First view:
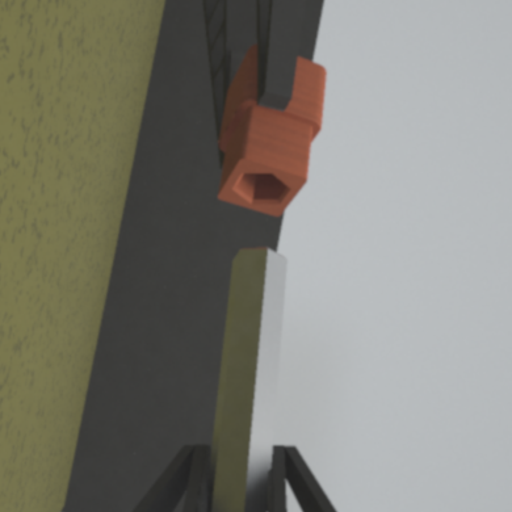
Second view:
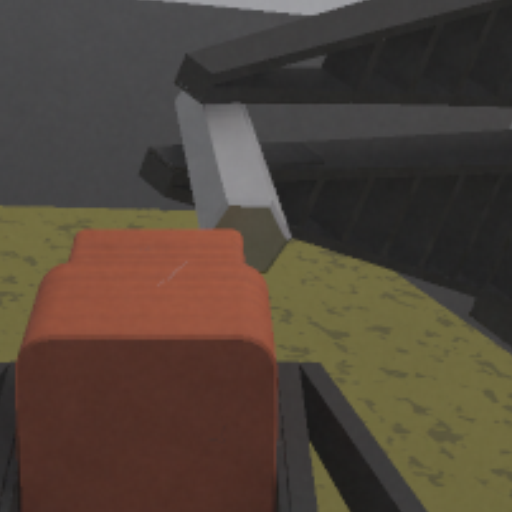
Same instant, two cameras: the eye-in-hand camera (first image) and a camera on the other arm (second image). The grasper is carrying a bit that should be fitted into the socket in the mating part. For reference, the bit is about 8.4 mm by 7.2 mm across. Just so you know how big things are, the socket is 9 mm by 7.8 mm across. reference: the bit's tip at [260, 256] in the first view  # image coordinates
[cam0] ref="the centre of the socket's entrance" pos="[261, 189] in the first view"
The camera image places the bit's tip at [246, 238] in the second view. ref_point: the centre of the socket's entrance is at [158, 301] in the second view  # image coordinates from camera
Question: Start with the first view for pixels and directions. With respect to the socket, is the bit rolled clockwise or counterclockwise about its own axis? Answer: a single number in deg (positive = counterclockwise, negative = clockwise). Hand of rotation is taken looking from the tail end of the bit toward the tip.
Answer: 4
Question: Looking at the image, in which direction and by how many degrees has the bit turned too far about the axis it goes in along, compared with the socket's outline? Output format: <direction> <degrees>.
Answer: counterclockwise 4
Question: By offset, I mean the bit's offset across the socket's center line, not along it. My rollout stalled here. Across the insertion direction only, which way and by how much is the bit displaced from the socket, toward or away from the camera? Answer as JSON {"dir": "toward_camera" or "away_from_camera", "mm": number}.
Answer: {"dir": "toward_camera", "mm": 7}
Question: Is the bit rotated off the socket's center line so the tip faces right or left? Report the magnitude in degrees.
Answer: left, 2 degrees
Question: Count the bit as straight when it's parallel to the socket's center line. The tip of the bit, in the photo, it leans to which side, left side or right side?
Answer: left
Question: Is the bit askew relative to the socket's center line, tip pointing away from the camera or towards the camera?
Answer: towards
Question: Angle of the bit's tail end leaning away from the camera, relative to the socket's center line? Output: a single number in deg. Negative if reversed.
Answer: 5
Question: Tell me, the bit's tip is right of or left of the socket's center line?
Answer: right
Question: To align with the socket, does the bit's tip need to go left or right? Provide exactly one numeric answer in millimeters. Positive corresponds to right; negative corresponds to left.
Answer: -1
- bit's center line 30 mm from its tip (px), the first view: [240, 463]
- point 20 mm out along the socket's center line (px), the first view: [246, 294]
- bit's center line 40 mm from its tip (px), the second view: [210, 106]
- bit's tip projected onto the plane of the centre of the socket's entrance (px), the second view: [253, 312]
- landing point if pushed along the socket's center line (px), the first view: [272, 163]
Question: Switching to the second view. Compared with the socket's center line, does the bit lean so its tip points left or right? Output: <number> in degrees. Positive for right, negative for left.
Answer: 4
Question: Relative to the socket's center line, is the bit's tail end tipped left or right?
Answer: left
